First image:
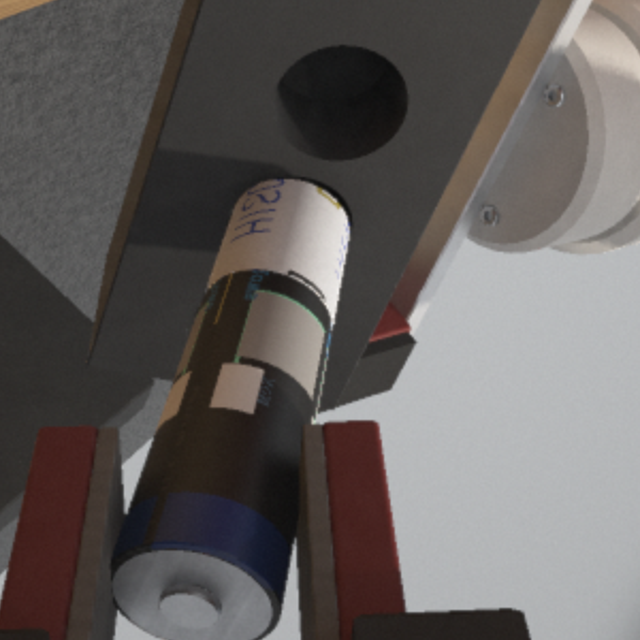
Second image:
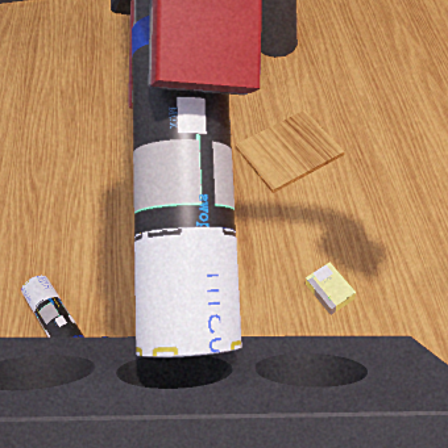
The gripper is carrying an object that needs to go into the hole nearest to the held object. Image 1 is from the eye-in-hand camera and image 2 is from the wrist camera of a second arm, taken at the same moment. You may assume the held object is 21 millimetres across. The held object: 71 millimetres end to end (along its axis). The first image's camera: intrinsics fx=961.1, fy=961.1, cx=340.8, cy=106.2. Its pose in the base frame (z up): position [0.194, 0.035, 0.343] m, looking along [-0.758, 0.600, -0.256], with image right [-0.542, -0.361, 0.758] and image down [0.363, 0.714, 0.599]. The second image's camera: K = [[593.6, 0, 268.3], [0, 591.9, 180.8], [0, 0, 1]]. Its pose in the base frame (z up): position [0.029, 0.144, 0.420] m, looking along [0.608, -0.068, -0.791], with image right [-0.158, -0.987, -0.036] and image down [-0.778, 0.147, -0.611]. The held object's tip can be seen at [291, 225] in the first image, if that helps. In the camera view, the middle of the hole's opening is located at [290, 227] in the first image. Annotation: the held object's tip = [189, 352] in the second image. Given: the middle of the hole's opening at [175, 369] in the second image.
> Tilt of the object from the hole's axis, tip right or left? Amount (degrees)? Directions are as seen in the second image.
right, 2.8 degrees
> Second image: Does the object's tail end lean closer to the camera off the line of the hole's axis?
no
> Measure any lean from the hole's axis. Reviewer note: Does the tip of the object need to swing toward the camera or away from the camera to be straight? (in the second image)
The tip needs to swing 11.4° away from the camera.
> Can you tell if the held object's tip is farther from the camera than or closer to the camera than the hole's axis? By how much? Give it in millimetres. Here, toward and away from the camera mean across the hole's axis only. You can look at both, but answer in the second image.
farther, 0.7 mm
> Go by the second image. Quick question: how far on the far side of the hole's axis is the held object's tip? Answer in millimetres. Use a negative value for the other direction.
0.7
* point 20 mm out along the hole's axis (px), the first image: [295, 304]
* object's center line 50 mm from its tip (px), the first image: [229, 458]
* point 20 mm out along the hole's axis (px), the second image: [177, 269]
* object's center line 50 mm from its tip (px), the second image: [181, 116]
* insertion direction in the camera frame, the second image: [-0.02, 1.00, -0.02]
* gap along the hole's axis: 3.2 mm
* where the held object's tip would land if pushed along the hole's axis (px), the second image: [189, 368]
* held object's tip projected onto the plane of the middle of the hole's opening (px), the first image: [290, 214]
